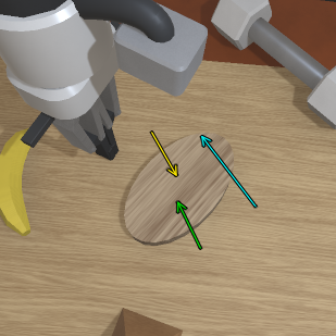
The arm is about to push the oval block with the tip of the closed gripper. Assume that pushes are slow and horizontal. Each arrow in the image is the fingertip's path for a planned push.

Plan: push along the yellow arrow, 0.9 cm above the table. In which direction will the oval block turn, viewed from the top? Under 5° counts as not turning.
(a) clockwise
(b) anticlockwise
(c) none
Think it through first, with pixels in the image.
The push goes from (151, 132) to (176, 175).
In the image, it goes mostly down.
The center of mass is at (180, 187).
The push's line passes through the center of mass.
Pushing down, through the center of mass, slides it with almost no turn.
Answer: c
